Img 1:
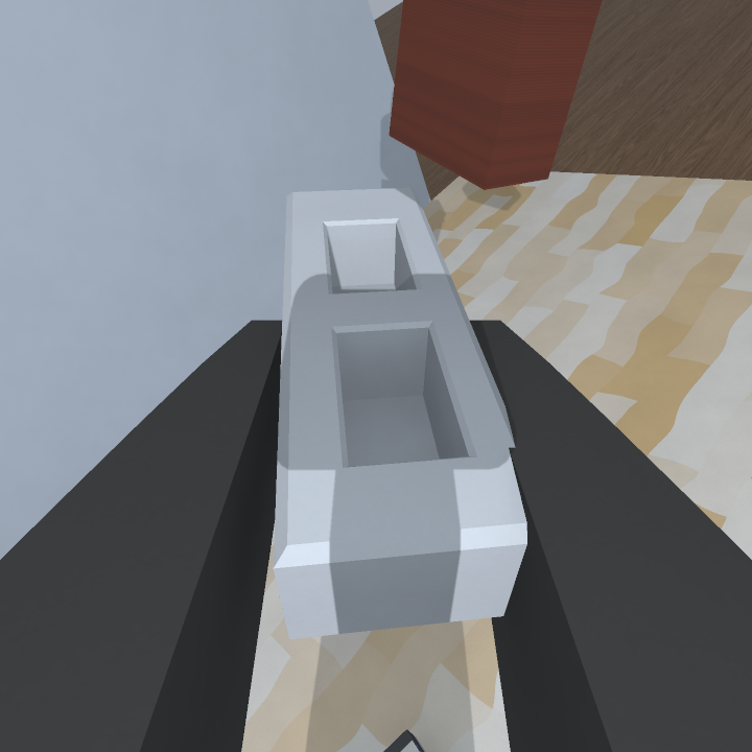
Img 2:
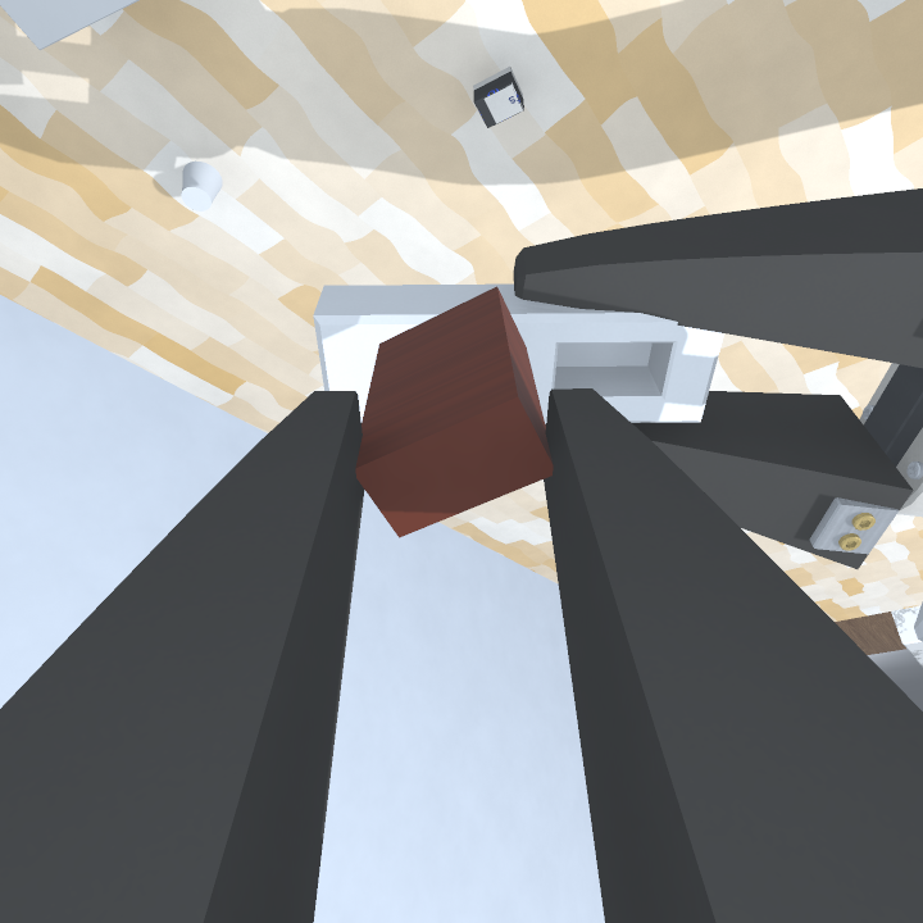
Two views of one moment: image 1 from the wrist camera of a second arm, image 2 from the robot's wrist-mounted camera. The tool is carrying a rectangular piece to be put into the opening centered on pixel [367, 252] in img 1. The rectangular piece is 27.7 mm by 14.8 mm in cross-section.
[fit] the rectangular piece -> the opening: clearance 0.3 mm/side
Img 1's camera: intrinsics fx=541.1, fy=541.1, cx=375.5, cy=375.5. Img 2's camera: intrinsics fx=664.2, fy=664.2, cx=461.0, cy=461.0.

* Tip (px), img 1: (464, 156)
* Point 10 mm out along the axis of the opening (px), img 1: (367, 204)
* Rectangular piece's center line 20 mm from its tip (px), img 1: (489, 27)
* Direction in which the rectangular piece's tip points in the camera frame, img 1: [-0.10, 0.76, 0.64]
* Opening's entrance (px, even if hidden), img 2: (454, 373)
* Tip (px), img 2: (453, 345)
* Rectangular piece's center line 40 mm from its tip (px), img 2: (454, 442)
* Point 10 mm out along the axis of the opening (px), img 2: (454, 395)
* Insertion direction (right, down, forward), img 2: [-0.01, -0.62, 0.79]
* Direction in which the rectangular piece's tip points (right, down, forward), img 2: [-0.02, -0.54, 0.84]
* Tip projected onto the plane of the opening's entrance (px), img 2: (452, 308)
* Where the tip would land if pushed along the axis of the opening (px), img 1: (454, 247)

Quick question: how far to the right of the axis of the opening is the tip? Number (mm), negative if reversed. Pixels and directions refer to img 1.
17

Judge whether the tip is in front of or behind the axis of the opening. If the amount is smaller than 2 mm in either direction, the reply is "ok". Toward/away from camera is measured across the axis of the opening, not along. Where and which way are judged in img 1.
Behind

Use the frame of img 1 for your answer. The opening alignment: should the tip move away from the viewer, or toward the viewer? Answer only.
Toward

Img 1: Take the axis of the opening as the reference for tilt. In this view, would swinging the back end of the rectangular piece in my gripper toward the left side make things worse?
No

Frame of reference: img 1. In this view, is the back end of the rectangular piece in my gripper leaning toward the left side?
No

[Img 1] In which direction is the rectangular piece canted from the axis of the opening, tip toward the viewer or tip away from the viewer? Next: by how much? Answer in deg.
Toward, 1°

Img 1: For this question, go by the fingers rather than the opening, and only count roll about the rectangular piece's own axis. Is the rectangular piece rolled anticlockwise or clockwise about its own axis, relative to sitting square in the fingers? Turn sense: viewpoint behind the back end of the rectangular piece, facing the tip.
Anticlockwise

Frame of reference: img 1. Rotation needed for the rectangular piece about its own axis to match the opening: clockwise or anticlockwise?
Clockwise

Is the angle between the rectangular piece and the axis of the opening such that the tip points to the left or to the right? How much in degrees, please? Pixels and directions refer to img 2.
0°
